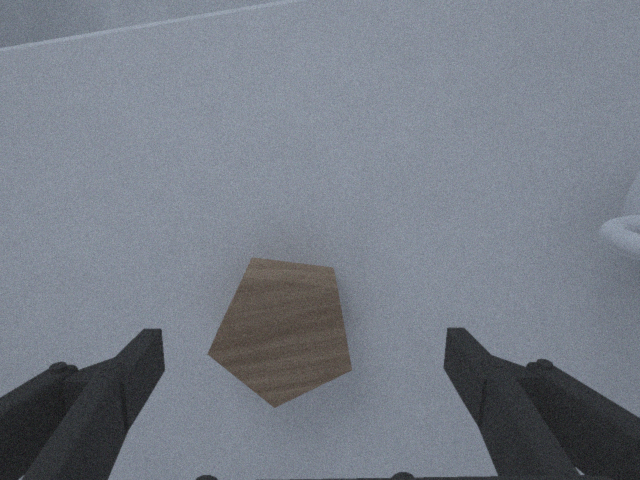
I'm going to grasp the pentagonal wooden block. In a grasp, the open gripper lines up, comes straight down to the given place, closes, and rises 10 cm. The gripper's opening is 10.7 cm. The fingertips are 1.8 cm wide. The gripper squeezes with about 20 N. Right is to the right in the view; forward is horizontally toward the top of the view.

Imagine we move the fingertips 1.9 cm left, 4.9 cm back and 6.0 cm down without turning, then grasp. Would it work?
No.

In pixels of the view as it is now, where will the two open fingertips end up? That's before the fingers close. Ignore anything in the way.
(172, 378) and (369, 376)

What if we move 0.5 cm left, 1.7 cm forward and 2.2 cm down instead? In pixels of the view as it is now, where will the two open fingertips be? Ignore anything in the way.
(163, 287) and (419, 286)
